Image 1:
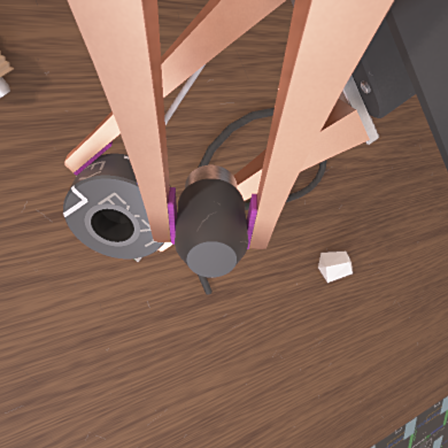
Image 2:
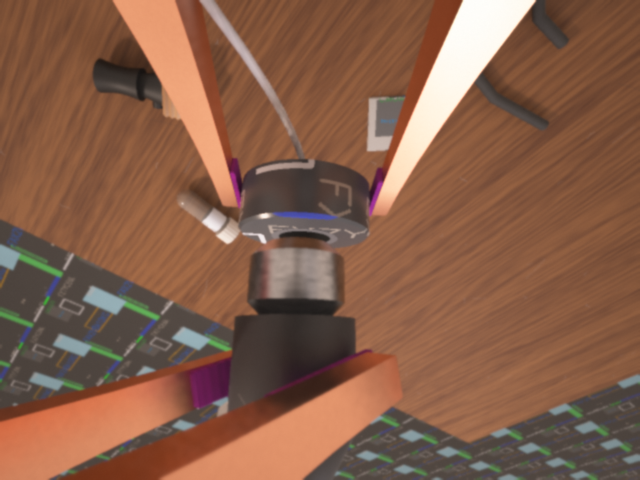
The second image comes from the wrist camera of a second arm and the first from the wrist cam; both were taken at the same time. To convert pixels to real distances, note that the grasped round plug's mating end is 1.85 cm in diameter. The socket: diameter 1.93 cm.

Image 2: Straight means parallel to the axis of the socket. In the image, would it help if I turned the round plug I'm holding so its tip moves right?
Yes
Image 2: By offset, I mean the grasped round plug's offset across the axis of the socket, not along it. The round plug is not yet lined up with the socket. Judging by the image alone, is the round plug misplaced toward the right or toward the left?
Toward the left
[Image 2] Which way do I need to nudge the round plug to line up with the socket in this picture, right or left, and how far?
Right, 1.6 mm
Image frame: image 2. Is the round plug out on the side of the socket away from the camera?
No
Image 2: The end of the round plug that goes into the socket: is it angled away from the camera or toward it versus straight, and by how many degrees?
Away from the camera, 2.2°
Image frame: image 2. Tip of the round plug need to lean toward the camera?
Yes
